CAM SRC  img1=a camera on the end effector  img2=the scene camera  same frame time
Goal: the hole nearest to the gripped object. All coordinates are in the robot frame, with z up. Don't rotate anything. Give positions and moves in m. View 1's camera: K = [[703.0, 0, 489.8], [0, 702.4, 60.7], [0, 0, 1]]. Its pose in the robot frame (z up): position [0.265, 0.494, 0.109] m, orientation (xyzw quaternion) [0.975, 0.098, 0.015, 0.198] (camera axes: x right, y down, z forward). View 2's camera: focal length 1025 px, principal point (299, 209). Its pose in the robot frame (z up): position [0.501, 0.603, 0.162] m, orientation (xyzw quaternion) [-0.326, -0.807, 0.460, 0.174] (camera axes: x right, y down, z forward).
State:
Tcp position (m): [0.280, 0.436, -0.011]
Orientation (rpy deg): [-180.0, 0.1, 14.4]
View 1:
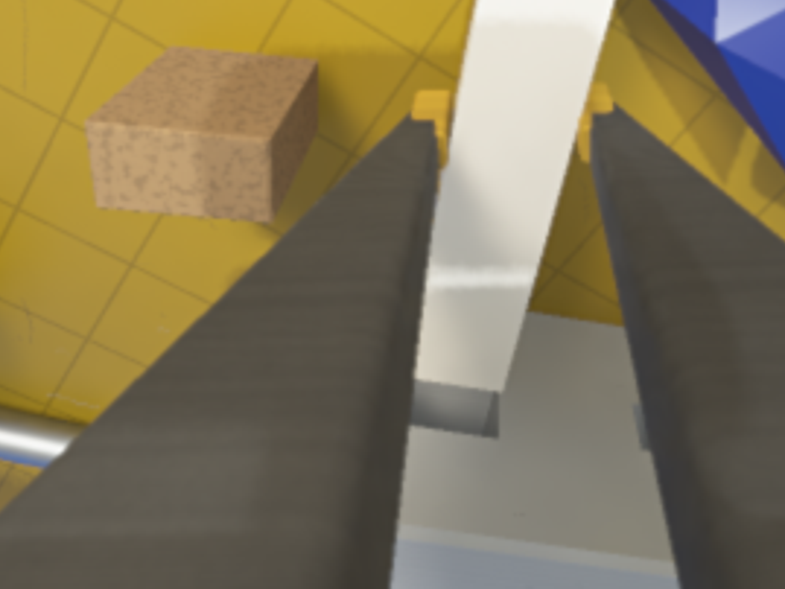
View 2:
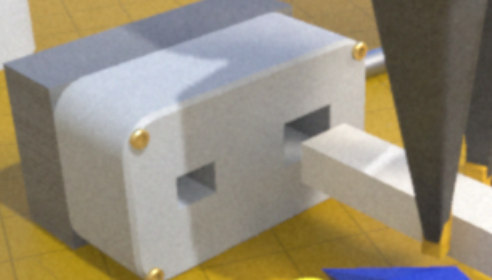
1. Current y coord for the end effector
0.436
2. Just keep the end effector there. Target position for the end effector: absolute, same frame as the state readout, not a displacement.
[0.280, 0.436, -0.011]
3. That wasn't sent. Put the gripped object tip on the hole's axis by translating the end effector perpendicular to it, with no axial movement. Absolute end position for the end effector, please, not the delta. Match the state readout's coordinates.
[0.280, 0.436, -0.007]
